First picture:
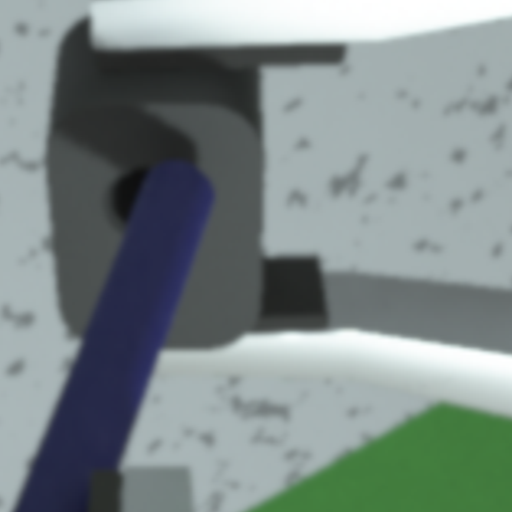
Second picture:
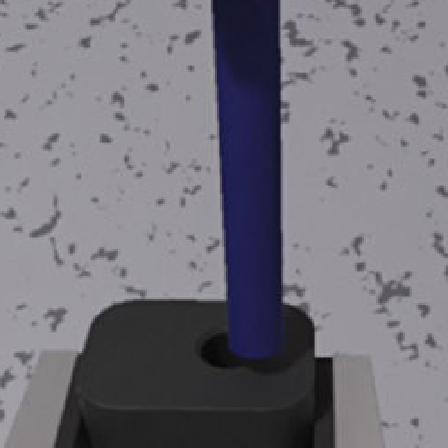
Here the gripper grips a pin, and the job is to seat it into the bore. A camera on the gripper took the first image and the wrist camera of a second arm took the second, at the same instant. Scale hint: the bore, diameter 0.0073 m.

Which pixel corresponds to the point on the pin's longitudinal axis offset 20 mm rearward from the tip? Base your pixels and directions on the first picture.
[129, 325]
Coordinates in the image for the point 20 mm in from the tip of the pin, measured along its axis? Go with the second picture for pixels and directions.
[251, 183]
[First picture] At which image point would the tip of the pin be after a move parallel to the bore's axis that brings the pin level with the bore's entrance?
[180, 172]
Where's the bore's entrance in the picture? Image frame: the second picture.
[229, 346]
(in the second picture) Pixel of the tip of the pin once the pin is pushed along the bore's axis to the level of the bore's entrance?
[256, 364]
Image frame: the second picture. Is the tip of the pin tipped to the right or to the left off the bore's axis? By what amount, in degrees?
Left, 1 degree
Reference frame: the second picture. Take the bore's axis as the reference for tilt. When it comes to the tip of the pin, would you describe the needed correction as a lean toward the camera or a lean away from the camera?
Away
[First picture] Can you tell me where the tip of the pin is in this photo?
[180, 192]
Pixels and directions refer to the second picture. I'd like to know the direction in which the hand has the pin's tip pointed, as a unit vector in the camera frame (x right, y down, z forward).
[-0.01, 0.83, 0.56]
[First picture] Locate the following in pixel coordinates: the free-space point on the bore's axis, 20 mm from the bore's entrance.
[141, 336]
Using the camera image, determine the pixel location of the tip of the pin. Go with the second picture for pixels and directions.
[256, 344]
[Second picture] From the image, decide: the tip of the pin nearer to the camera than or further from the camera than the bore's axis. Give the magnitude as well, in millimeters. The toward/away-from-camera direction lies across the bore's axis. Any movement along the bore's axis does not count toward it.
Nearer, 3.6 mm
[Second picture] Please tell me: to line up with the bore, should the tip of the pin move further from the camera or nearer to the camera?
Further
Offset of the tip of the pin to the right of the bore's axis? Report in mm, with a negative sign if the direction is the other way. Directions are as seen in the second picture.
3.3
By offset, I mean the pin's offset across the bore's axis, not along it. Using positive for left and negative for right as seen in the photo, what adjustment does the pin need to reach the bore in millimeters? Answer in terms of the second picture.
+3.3 mm
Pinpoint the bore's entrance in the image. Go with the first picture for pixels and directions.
[146, 204]
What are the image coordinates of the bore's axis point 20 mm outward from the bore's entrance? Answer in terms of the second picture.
[220, 209]
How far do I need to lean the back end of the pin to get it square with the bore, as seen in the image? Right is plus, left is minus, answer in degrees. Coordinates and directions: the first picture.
12°
